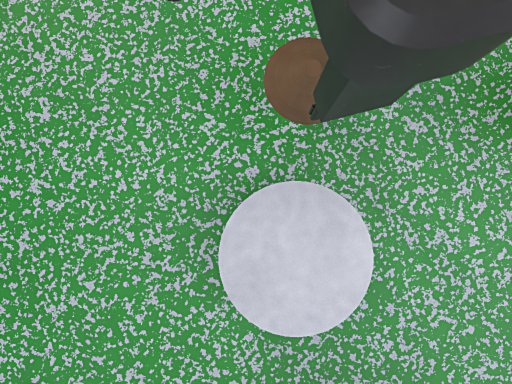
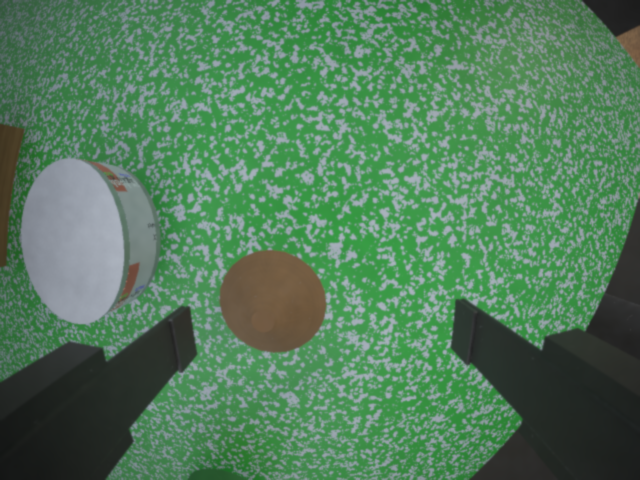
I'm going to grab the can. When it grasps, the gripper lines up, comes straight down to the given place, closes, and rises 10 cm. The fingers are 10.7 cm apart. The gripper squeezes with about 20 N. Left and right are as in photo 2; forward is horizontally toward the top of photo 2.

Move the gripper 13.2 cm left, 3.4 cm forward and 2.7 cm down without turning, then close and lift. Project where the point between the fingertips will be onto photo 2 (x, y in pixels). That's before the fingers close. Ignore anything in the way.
(89, 239)

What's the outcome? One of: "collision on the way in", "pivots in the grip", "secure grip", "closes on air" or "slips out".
secure grip
